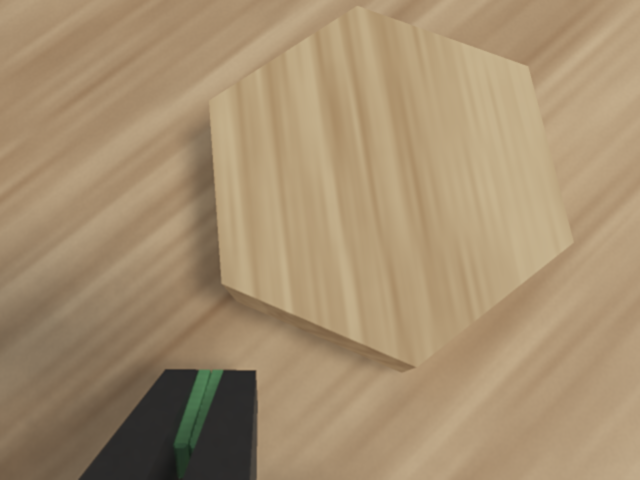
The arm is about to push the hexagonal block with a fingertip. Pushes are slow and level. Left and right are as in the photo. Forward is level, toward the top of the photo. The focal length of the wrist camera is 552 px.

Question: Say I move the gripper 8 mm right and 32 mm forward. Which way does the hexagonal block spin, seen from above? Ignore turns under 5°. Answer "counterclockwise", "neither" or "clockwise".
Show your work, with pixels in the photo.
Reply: The push goes from (213, 383) to (260, 221).
In the photo, it goes mostly up.
The center of mass is at (379, 186). Projected to the push's height, it's at (380, 181).
The push's line passes left of the center of mass.
Pushing up, left of the center of mass, turns it clockwise.
Answer: clockwise

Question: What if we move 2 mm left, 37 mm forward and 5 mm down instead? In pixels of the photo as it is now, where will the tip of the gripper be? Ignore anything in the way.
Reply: (217, 208)

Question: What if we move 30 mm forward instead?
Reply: (221, 233)
